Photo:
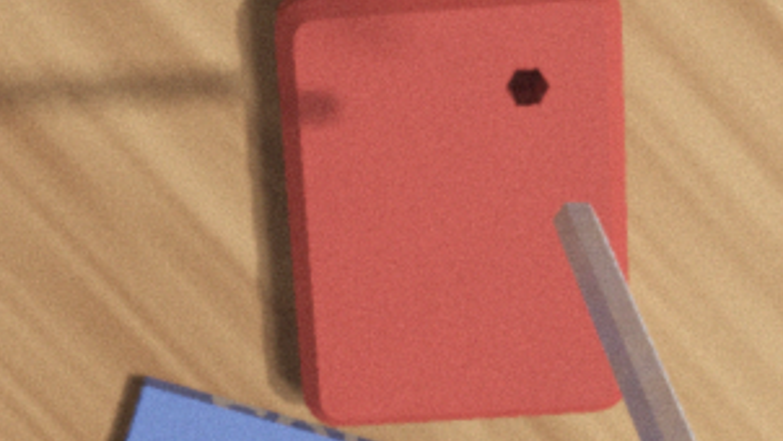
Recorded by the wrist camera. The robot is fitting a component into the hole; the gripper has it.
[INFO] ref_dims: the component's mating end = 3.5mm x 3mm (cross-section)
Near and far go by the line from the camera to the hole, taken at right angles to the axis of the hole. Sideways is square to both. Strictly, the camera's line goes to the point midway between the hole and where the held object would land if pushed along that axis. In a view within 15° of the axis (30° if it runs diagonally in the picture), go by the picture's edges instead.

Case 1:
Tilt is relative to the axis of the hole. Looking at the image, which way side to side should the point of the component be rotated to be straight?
Right
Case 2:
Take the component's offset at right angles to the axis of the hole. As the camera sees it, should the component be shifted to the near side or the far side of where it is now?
the near side
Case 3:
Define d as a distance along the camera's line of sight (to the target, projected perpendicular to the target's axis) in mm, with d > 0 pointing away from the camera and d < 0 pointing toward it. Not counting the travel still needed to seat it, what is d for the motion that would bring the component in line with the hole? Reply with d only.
-3
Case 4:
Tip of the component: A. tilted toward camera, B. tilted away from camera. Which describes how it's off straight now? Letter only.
A
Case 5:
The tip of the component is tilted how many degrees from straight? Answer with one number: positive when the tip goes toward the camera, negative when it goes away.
+6°
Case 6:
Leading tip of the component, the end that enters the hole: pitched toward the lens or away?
Toward the lens
